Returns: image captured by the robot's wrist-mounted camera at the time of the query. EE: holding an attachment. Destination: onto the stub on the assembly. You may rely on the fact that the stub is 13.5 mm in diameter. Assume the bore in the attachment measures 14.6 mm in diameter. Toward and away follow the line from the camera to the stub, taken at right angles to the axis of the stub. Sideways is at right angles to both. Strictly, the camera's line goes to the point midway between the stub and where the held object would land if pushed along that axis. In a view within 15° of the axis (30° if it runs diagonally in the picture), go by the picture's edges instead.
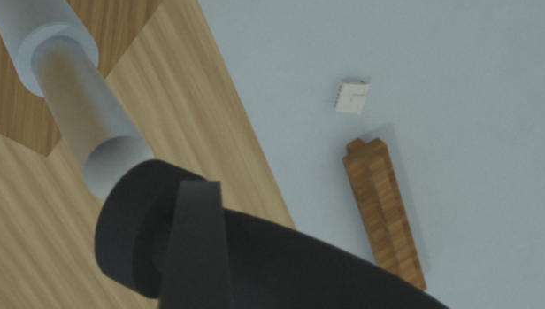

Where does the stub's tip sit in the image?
(119, 168)
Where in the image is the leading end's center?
(138, 219)
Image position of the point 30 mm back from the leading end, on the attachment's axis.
(294, 291)
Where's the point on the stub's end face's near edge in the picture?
(104, 141)
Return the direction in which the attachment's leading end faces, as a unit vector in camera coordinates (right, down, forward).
[-0.79, -0.26, 0.55]
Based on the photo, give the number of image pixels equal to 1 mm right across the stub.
5.5
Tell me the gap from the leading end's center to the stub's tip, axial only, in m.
0.0166 m
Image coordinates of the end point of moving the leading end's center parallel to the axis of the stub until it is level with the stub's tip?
(111, 170)
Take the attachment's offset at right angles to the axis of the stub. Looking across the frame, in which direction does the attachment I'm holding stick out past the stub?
To the left.
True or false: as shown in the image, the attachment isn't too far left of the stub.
False
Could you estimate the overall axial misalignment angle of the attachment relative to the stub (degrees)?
31°
